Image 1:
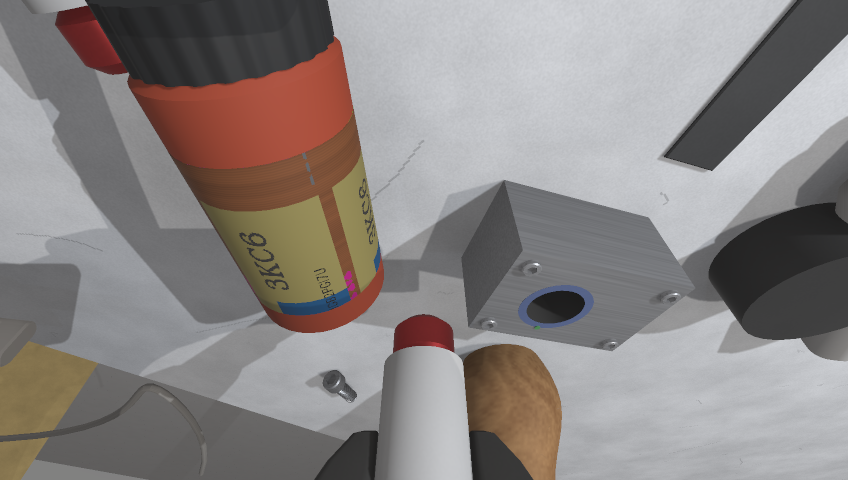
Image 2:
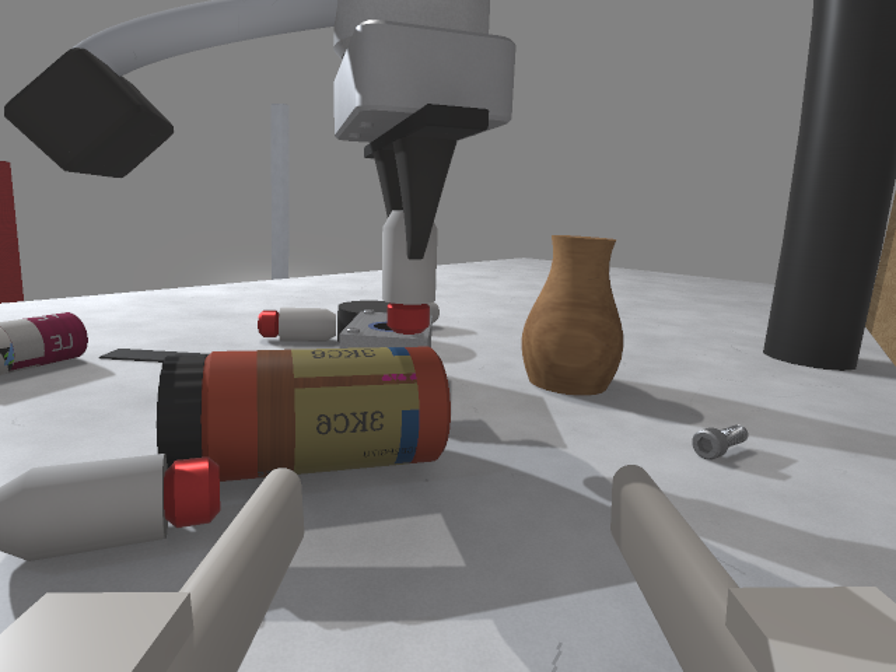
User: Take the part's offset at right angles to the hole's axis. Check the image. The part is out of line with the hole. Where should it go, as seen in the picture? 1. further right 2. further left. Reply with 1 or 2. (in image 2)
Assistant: 2
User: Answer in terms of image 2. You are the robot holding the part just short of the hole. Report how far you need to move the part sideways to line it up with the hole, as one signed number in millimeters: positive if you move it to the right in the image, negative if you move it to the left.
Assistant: -7.7 mm
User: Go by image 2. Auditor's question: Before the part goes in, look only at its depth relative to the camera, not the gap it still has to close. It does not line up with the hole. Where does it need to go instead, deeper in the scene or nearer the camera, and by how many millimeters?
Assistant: Deeper in the scene, 44.0 mm
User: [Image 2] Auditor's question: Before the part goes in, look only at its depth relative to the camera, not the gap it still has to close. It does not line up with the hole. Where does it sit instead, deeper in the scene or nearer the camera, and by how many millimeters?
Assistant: Nearer the camera, 44.0 mm
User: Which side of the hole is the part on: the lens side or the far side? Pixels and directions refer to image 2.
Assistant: the lens side
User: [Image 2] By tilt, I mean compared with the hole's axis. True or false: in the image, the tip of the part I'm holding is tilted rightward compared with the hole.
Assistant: True
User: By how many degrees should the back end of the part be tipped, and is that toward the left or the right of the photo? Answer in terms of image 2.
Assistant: 1.6°, toward the right.
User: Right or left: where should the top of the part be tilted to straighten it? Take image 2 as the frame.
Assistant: right
